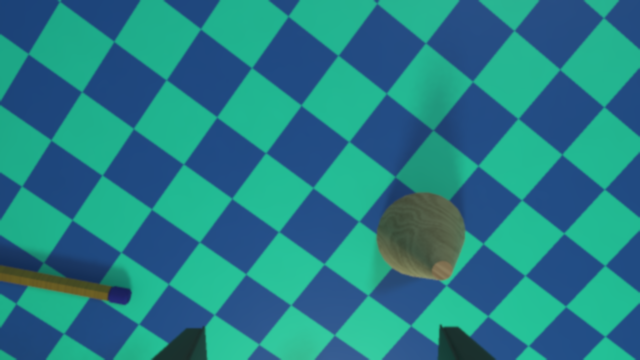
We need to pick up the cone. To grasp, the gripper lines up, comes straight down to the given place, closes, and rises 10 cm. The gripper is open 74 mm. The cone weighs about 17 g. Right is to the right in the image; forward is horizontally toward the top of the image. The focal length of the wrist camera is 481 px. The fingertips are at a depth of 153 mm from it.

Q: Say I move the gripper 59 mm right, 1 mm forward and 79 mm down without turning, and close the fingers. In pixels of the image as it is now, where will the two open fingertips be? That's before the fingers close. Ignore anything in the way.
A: (366, 250) and (521, 249)

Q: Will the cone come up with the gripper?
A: Yes

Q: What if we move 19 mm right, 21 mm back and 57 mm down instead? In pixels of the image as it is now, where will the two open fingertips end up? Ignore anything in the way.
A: (280, 313) and (446, 312)

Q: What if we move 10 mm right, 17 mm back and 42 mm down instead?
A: (257, 323) and (437, 322)

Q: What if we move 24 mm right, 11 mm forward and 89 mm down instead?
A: (295, 224) and (444, 223)

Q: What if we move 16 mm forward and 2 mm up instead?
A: (202, 300) and (442, 298)

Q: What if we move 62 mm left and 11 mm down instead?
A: (33, 325) and (249, 323)
